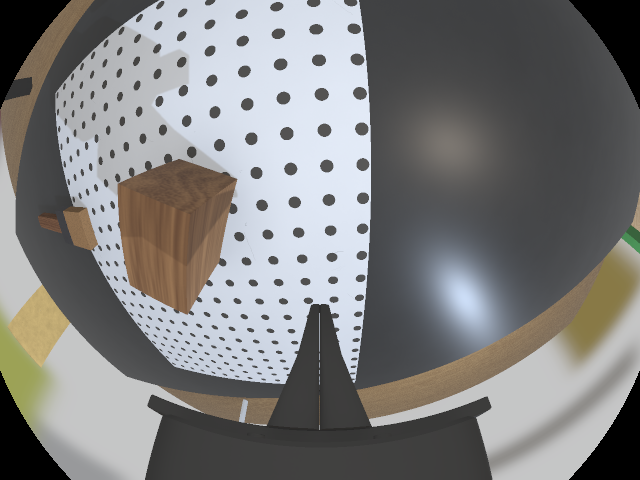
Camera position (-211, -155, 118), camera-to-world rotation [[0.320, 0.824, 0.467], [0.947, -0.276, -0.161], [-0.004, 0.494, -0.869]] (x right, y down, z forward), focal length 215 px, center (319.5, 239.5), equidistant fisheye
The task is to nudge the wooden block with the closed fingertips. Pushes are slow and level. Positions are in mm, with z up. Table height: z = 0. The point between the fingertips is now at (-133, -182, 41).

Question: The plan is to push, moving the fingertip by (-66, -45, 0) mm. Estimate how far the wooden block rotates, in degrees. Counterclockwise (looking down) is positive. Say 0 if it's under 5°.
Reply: 23

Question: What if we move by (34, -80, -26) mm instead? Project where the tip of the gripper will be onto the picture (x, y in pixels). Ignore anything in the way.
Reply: (241, 326)

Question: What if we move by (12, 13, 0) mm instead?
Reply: (349, 314)
